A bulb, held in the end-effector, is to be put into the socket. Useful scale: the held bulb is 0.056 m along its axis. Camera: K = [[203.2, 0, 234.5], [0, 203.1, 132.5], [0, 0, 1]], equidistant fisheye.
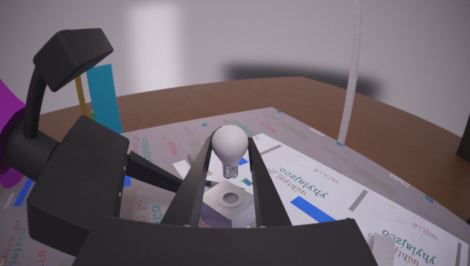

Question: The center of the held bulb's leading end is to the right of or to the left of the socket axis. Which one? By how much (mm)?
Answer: 0.3 mm right
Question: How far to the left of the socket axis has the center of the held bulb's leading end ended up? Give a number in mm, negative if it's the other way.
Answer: -0.3
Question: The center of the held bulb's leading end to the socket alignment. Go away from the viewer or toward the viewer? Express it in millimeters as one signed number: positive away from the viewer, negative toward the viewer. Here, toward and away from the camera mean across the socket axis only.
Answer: -0.1
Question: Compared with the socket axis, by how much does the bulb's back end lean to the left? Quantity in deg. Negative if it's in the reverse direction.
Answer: 0
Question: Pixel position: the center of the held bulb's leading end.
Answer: (230, 175)
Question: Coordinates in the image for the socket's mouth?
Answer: (230, 197)
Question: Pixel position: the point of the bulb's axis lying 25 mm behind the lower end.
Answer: (230, 154)
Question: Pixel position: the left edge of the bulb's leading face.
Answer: (223, 175)
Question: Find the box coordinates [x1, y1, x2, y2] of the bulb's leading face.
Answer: [223, 170, 237, 179]
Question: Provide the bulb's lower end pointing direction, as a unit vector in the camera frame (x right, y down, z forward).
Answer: [0.00, 0.90, 0.43]
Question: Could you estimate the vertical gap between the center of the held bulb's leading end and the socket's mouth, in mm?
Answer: 33.2
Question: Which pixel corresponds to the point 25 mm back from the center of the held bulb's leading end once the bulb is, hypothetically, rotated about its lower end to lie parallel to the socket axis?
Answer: (230, 154)
